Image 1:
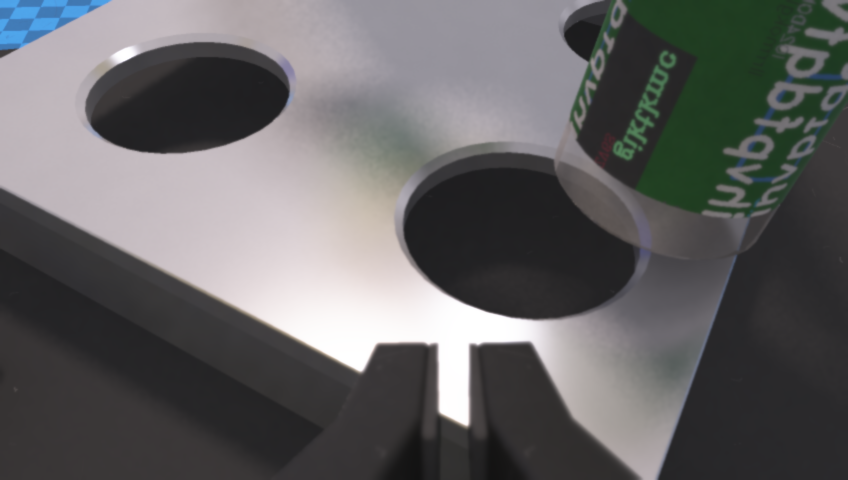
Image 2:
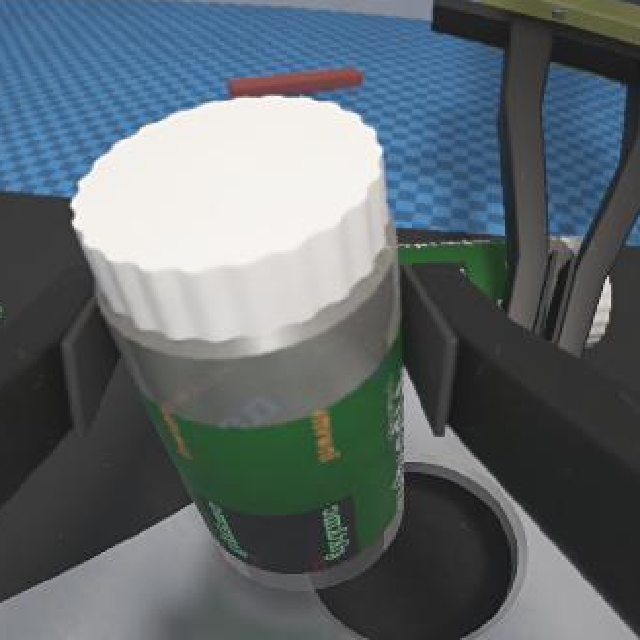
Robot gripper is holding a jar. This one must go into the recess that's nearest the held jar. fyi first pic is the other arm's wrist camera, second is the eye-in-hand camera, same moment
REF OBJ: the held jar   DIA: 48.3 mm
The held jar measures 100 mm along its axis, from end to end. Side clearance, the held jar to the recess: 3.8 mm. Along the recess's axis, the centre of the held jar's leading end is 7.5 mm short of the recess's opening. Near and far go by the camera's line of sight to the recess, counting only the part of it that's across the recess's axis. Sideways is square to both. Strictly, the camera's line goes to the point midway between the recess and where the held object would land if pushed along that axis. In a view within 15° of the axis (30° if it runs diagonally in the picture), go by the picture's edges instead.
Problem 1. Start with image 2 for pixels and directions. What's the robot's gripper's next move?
Tilt the jar's top 8.9° right and 3.6° to the far side, pivoting on its leading end. Shift the jar 29.6 mm right. Then slide it straight in.
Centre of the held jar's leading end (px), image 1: [653, 193]
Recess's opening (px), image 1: [521, 219]
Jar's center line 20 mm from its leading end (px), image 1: [690, 119]
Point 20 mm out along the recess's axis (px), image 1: [534, 152]
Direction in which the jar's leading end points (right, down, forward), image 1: [-0.19, 0.74, 0.64]
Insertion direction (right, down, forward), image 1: [-0.04, 0.70, 0.71]
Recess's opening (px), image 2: [416, 545]
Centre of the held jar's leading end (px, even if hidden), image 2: [306, 506]
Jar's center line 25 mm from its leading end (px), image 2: [293, 454]
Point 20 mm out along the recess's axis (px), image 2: [432, 509]
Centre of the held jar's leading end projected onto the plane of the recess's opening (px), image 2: [305, 519]
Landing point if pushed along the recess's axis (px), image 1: [644, 217]
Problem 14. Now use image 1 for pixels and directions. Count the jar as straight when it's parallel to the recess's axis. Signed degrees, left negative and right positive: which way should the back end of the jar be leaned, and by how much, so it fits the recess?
-6.7°
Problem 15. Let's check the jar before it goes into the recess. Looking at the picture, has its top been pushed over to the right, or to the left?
Right
